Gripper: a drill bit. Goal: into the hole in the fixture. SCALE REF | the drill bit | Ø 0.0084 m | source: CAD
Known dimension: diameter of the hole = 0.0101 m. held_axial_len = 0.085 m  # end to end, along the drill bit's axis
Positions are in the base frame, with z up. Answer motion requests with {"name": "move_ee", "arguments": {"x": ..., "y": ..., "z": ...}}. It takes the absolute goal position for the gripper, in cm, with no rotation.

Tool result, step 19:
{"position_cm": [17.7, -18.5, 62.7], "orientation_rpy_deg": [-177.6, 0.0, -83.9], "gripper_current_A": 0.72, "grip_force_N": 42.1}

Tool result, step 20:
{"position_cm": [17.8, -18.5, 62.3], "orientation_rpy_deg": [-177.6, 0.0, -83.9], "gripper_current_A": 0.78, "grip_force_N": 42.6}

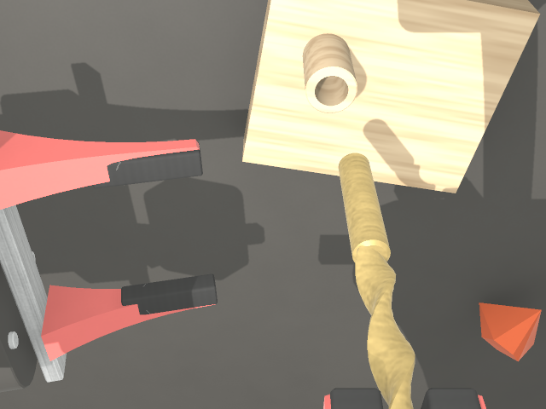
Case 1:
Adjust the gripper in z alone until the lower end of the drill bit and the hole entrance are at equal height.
{"name": "move_ee", "arguments": {"x": 17.8, "y": -18.5, "z": 59.4}}
